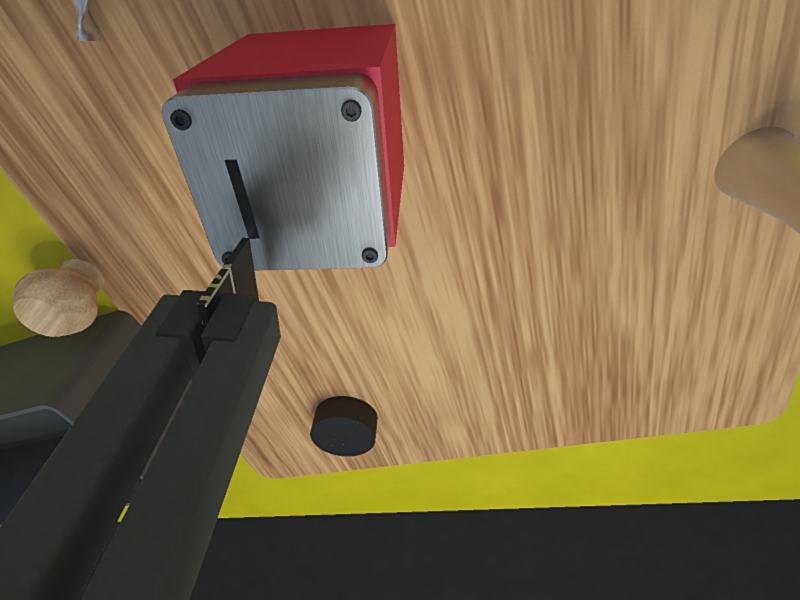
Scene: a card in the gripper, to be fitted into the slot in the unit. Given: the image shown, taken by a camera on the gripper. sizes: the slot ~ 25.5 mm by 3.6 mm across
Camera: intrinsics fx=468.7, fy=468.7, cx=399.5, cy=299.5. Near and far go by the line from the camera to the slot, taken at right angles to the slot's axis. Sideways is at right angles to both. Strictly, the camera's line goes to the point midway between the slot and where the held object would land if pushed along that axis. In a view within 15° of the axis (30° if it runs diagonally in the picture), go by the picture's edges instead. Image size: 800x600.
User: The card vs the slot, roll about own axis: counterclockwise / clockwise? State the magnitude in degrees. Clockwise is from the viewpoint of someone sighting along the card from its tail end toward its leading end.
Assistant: Clockwise, 7°

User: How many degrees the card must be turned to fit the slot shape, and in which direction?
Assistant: 7° counterclockwise

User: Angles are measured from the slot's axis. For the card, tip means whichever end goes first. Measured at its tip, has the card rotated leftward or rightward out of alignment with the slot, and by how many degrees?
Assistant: Rightward, 2°

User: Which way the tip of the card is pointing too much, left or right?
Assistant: It points too much to the right.

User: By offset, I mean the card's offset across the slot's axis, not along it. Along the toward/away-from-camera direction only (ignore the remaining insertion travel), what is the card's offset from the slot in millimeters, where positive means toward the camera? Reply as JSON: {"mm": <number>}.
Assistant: {"mm": -16}

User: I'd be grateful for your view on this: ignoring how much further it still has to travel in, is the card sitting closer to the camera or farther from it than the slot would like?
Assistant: farther

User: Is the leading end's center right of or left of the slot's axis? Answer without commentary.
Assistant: Right

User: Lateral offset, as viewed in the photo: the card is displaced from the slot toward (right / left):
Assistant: Right
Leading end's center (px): (251, 271)
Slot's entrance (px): (243, 201)
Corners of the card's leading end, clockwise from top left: (242, 237), (249, 237), (259, 302), (253, 302)
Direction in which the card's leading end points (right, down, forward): [0.07, -0.60, 0.80]
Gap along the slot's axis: 7 mm
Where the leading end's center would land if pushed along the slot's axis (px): (258, 258)
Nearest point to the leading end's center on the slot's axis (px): (234, 213)
